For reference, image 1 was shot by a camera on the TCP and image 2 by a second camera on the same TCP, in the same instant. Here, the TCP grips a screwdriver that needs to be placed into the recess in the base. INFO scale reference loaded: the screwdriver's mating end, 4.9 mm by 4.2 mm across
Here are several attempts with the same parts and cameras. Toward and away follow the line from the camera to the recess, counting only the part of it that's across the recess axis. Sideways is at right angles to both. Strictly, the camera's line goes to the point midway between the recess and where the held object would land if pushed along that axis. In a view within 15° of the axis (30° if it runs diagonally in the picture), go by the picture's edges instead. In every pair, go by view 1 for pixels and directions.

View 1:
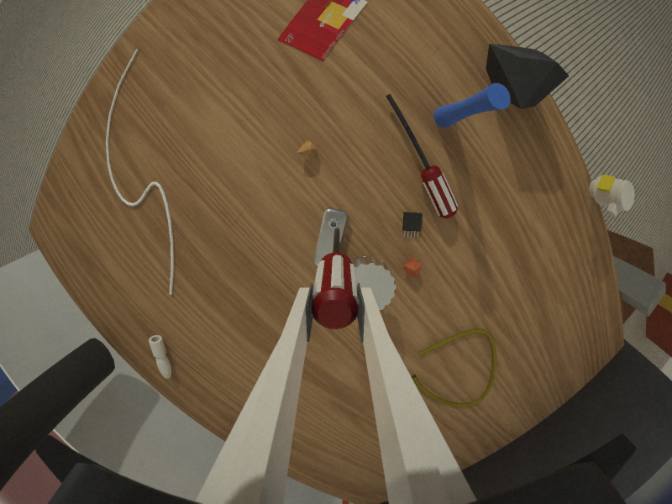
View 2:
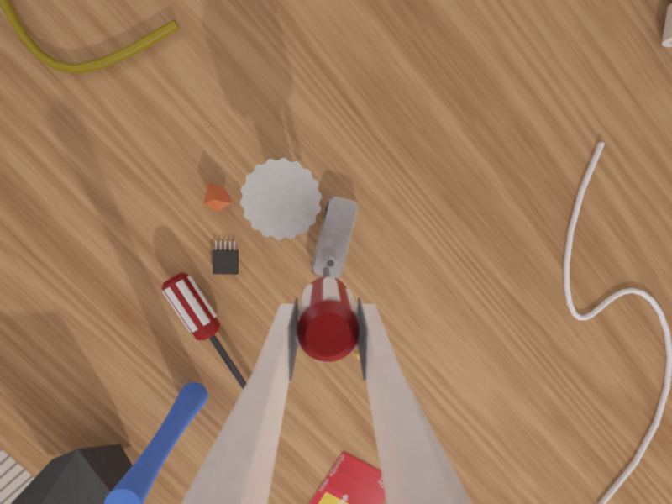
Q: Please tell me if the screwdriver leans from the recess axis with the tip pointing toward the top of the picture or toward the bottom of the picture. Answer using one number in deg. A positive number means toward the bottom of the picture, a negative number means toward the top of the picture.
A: -2.0
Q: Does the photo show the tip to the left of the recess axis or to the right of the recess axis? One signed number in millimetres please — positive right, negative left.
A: 3.7
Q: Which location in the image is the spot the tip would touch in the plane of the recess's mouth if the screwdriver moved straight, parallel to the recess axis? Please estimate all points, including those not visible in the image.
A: (337, 224)

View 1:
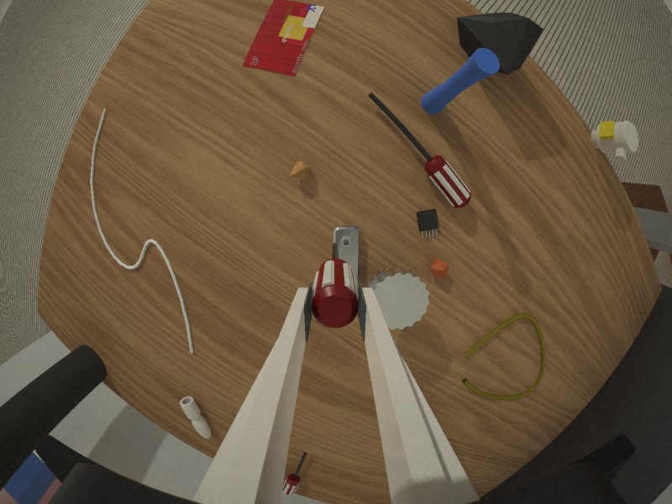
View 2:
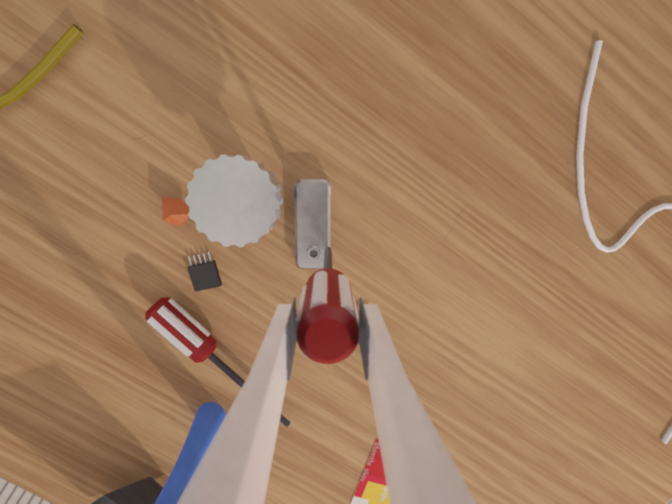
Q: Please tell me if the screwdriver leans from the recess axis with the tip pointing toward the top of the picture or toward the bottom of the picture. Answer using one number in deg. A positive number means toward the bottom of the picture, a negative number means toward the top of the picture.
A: 0.0
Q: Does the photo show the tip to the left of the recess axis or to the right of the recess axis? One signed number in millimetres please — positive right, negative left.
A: -9.5
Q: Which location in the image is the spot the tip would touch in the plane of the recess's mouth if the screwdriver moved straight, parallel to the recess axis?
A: (335, 245)

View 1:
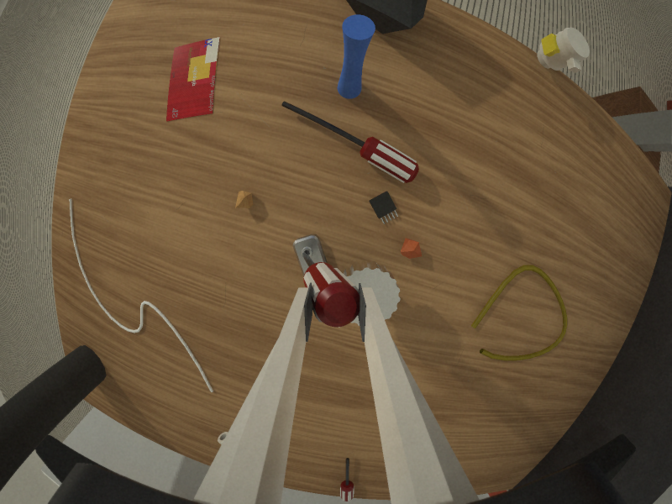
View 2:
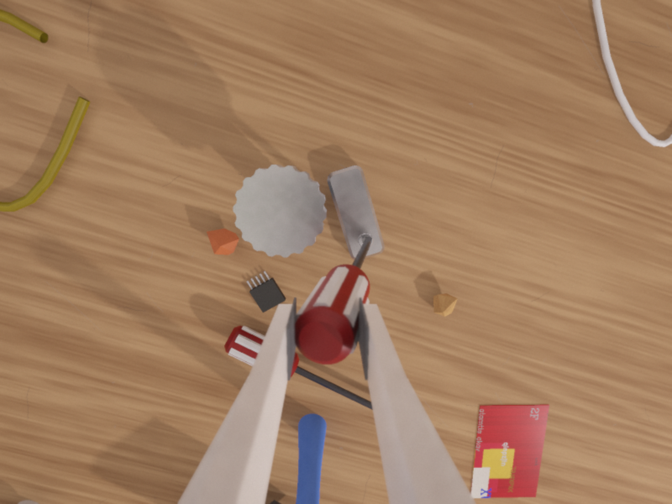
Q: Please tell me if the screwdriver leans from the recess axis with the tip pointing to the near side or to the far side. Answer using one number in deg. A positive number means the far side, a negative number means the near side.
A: 8.6
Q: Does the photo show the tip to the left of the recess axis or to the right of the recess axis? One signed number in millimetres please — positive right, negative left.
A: -1.2
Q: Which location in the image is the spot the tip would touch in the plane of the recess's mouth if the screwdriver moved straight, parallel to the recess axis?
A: (304, 254)

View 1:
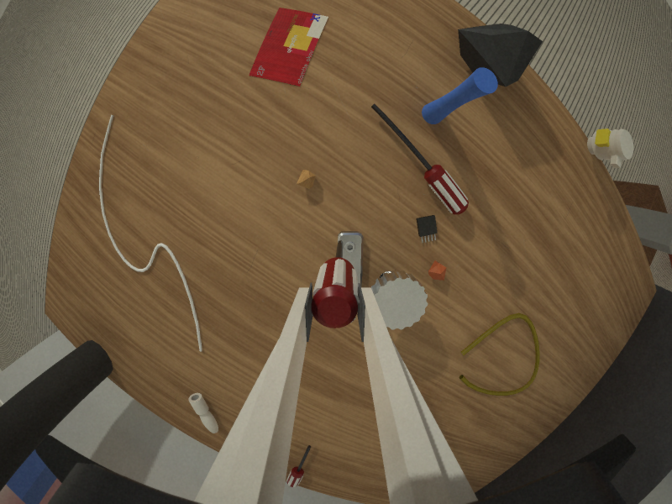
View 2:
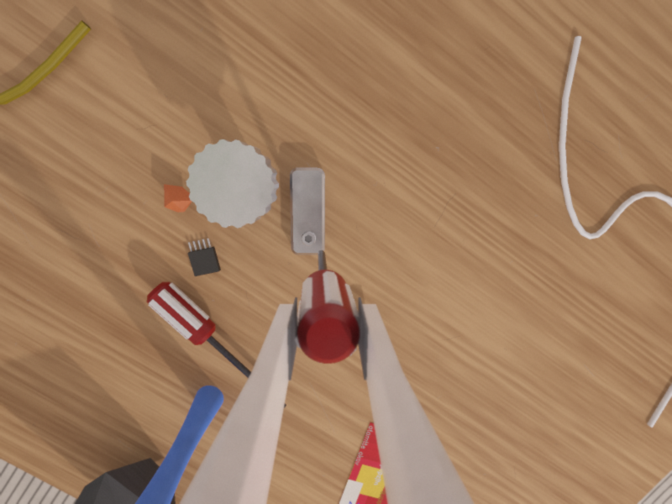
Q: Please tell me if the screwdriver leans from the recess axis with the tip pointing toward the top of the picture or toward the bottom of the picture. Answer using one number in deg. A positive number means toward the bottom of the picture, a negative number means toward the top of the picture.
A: 0.0
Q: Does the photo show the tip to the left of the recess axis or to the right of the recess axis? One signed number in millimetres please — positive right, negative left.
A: -9.0
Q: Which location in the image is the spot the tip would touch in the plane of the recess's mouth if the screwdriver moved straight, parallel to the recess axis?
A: (340, 239)
